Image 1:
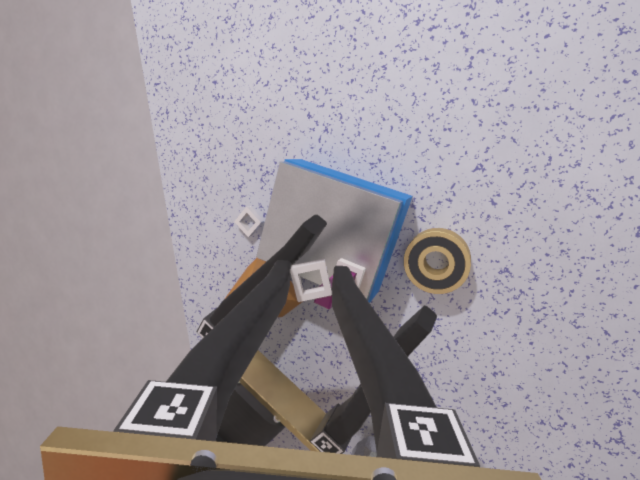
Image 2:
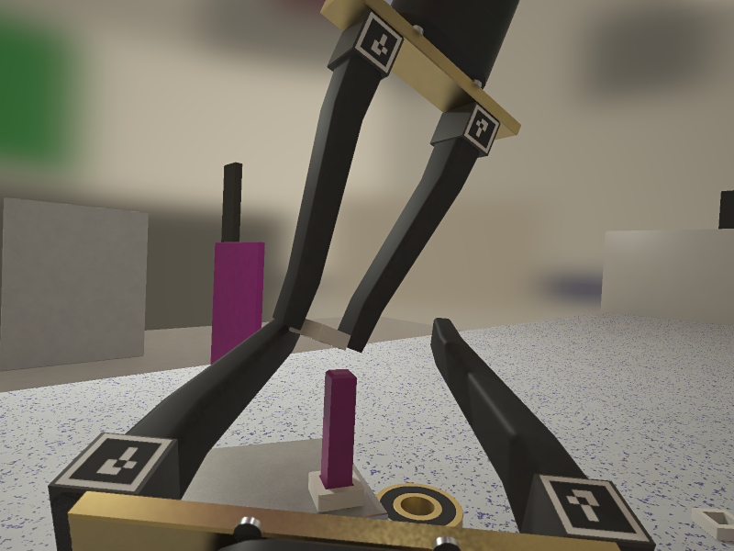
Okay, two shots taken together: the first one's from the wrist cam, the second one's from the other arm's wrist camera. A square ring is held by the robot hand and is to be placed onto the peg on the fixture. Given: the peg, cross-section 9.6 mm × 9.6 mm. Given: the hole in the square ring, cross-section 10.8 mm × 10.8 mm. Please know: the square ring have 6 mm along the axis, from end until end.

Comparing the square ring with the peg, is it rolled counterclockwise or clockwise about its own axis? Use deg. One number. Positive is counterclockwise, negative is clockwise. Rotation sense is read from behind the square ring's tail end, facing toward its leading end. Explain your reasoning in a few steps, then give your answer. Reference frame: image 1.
Across its leading end, its midline runs from (294, 281) to (328, 274)
Matched to the peg, that would run from (294, 273) to (327, 283)
So it's rolled about 30° counterclockwise
Answer: 30
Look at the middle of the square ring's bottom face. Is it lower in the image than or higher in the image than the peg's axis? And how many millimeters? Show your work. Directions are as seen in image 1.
Leading end at (311, 278), peg at (323, 298)
Gap along the axis ≈ 9.4 mm
Pushed straight on, it lands at (318, 273)
Its miss has a component of 25.1 px toward the top of the picture
Scale that way ≈ 1.82 px/mm
Offset = 25.1 / 1.82 = 13.8 mm
Answer: Higher, 13.8 mm
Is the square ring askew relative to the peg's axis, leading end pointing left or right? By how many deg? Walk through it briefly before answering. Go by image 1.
Leading end at (311, 278)
10 mm back along its center line: (310, 284)
If it were straight, that would be at (303, 283)
The difference has a component of 6.9 px right
At about 1.94 px/mm, that's 6.9 / 1.94 = 3.6 mm
Its tail end leans asin(3.6 / 10) = 21° that way, so its leading end points left
Answer: Left, 21°
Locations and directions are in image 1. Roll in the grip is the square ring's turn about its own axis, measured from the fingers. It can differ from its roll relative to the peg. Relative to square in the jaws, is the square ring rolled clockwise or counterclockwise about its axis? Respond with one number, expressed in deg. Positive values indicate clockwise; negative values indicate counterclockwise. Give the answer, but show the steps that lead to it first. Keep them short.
Across its leading end, its midline runs from (294, 281) to (328, 274)
Square in the fingers, that would run from (294, 276) to (328, 279)
So it's rolled about 18° counterclockwise
Answer: -18
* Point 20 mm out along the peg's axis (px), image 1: (308, 312)
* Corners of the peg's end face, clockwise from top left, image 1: (318, 290), (331, 295), (327, 307), (315, 302)
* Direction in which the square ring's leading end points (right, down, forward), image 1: [0.03, -0.18, 0.98]
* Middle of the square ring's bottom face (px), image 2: (317, 340)
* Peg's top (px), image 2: (340, 371)
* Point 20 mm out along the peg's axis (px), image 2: (343, 318)
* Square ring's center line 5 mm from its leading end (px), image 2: (321, 328)
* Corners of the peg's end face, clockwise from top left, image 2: (329, 369), (347, 368), (353, 373), (334, 374)
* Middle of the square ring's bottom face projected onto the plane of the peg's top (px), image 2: (316, 364)
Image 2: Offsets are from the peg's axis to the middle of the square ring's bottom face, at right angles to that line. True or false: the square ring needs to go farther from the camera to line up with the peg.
False
